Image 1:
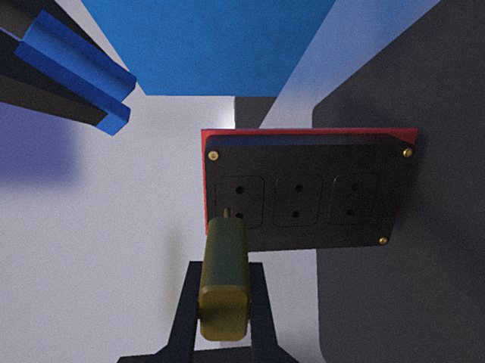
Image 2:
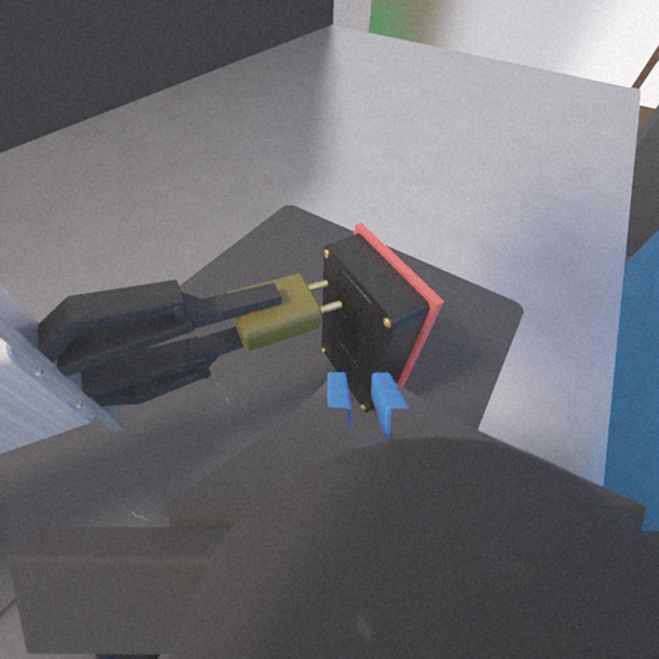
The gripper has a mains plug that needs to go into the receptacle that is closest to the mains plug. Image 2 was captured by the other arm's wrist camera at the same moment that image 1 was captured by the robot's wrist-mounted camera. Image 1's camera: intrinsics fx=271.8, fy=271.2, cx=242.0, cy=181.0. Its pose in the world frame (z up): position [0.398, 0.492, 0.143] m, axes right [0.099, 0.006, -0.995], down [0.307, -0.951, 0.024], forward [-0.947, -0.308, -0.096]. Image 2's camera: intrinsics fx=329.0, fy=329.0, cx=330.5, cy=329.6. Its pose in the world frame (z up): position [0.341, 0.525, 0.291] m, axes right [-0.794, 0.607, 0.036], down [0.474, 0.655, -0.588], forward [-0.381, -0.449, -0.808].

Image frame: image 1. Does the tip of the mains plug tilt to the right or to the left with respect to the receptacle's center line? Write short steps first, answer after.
Tip at [227, 223]
50 mm back along its center line: [225, 292]
If it were straight, that would be at [233, 285]
The difference has a component of 9.0 px to the left
At about 2.28 px/mm, that's 9.0 / 2.28 = 3.9 mm
Its rear end leans asin(3.9 / 50) = 4° that way, so its tip points to the right
Answer: Right

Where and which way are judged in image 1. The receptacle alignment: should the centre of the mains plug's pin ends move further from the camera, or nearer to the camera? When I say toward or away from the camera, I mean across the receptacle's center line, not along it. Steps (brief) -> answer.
Image 1: tip at [227, 223], receptacle at [239, 203]
Image 2: tip at [333, 293], receptacle at [353, 302]
Let g be the gap along the axis, d the offset away from image 1's camera, and s the offset to the right in image 1
s ≈ -9.1 mm
In image 1 it looks 10.2 mm out along the axis: 0.49 g + 0.87 d + 0.05 s = 10.2
In image 2 it looks 9.2 mm out along the axis: 0.91 g + 0.28 d + 0.32 s = 9.2
Solving: g = 11.5 mm, d = 5.7 mm
Answer: Nearer

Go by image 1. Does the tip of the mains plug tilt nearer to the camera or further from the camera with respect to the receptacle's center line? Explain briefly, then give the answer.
Tip at [227, 223]
50 mm back along its center line: [225, 292]
If it were straight, that would be at [233, 285]
The difference has a component of 6.2 px further from the camera
At about 1.7 px/mm, that's 6.2 / 1.7 = 3.6 mm
Its rear end leans asin(3.6 / 50) = 4° that way, so its tip points nearer to the camera
Answer: Nearer
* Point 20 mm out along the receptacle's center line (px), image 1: [242, 220]
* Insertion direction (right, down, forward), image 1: [-0.10, -0.41, 0.91]
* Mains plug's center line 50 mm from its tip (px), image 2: [257, 316]
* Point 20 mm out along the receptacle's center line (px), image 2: [327, 313]
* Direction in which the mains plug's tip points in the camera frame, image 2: [0.89, -0.30, 0.35]
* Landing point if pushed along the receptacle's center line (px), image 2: [349, 286]
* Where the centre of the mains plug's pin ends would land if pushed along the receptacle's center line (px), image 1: [226, 213]
